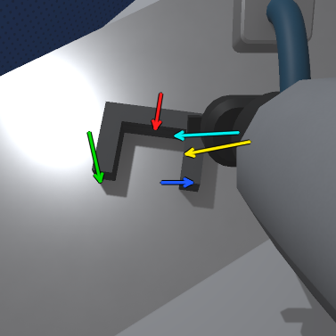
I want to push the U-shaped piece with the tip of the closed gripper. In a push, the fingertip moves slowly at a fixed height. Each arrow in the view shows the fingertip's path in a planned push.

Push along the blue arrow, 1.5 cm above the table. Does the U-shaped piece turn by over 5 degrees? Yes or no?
Yes
